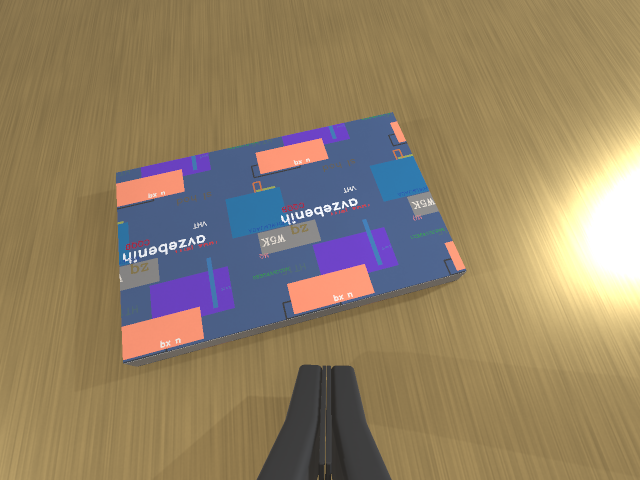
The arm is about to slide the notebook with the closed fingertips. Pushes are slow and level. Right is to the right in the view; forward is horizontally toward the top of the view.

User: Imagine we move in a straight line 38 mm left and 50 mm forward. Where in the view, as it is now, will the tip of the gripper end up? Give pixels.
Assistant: (237, 265)

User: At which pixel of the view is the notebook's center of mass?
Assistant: (280, 224)

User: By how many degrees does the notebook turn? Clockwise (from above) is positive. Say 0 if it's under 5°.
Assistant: 23
